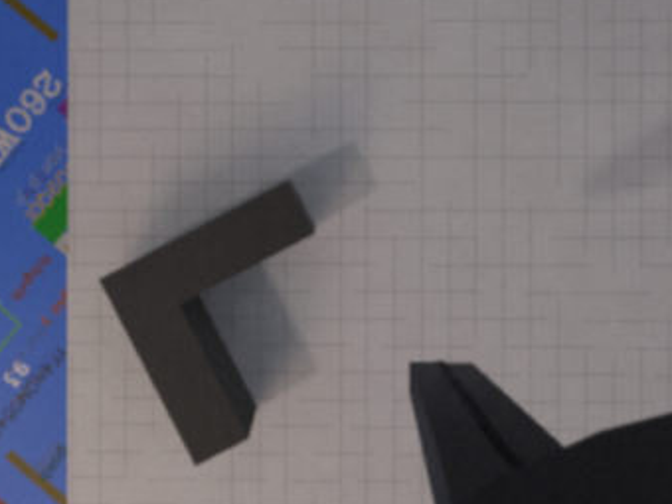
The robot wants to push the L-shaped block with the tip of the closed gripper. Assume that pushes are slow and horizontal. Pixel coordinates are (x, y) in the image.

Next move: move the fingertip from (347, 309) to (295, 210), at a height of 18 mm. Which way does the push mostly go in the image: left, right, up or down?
up

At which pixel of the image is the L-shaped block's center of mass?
(206, 301)

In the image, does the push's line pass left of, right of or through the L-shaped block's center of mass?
Right of it

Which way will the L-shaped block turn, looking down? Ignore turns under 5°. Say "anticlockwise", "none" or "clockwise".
anticlockwise
